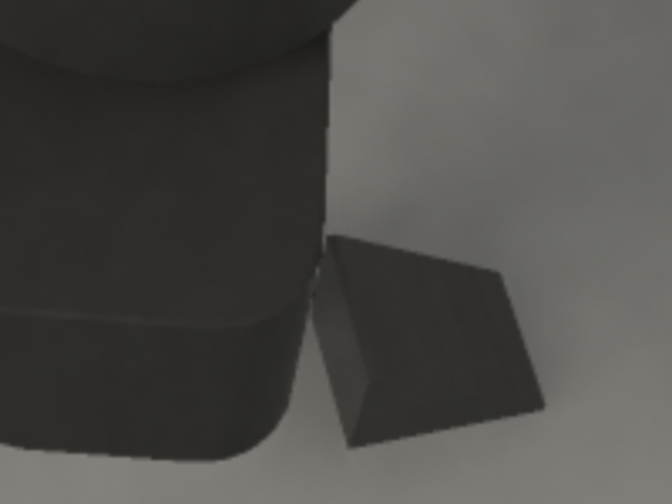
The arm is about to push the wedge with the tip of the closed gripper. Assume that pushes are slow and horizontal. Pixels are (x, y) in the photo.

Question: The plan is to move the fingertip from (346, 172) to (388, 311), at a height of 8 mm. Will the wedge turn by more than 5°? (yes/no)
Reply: no
